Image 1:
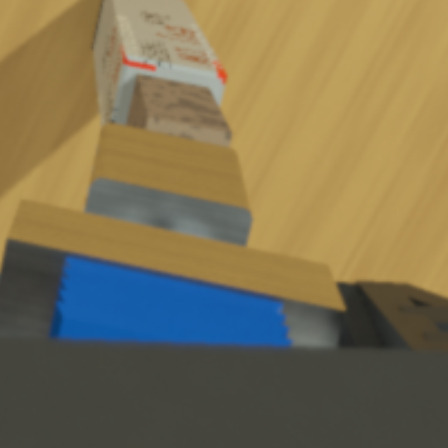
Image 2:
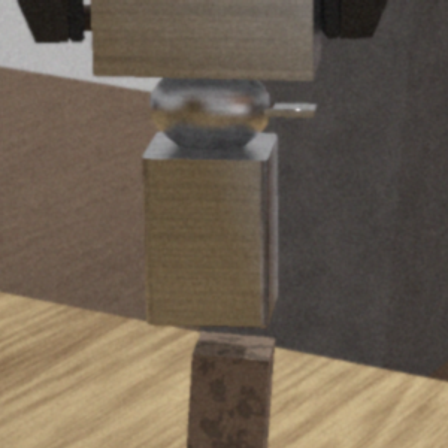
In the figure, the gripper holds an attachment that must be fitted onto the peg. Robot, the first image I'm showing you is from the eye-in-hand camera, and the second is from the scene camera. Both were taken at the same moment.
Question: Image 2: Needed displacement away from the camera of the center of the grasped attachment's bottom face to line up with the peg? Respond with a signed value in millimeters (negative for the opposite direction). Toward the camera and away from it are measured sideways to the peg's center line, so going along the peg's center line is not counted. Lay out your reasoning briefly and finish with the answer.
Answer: Image 2: leading end at [213, 309], peg at [234, 346]
Image 1: leading end at [156, 199], peg at [181, 165]
Let g be the gap along the axis, d the offset away from image 2's camera, and s the offset to the right in image 2
s ≈ -3.1 mm
In image 2 it looks 4.7 mm out along the axis: 0.95 g + 0.31 d = 4.7
In image 1 it looks 3.0 mm out along the axis: 0.3 g - 0.87 d + 0.39 s = 3.0
Solving: g = 5.9 mm, d = -2.8 mm
=> 2.8
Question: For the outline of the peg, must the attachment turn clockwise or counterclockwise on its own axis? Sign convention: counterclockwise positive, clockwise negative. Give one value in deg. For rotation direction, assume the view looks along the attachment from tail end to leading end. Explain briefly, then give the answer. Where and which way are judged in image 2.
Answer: Across its leading end, its midline runs from [153, 308] to [273, 310]
Matched to the peg, that would run from [153, 308] to [273, 310]
So it's rolled about 0°
=> 0
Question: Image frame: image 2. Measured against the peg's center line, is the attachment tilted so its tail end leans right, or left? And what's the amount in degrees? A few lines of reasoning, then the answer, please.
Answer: Leading end at [213, 309]
30 mm back along its center line: [210, 90]
If it were straight, that would be at [227, 91]
The difference has a component of 17.1 px left
At about 7.69 px/mm, that's 17.1 / 7.69 = 2.2 mm
Its tail end leans asin(2.2 / 30) = 4° that way, so its leading end points right
=> left, 4°
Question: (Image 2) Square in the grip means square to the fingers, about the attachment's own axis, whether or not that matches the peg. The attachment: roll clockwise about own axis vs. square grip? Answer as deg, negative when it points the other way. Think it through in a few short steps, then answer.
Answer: Across its leading end, its midline runs from [153, 308] to [273, 310]
Square in the fingers, that would run from [153, 311] to [273, 307]
So it's rolled about 11° clockwise
=> 11
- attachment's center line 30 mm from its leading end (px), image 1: [155, 298]
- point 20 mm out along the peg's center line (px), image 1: [198, 220]
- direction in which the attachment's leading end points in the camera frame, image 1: [0.06, -0.18, 0.98]
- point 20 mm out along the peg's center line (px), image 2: [243, 204]
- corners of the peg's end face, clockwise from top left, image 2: [200, 331], [275, 338], [268, 361], [191, 354]
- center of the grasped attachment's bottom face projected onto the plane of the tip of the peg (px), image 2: [211, 350]
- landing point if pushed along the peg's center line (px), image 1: [153, 184]
